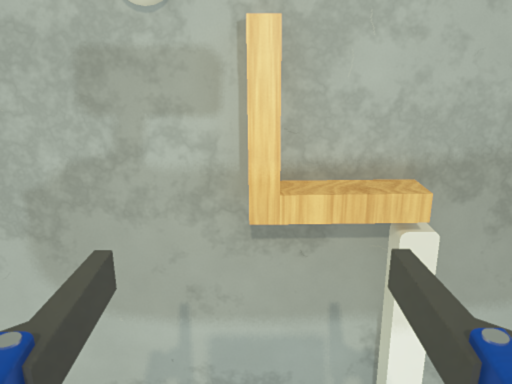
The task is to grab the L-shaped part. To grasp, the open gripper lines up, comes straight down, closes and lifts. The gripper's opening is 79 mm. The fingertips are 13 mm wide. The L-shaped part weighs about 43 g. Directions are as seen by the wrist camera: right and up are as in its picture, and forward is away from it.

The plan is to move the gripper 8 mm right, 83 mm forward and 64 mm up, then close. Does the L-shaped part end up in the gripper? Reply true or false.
true
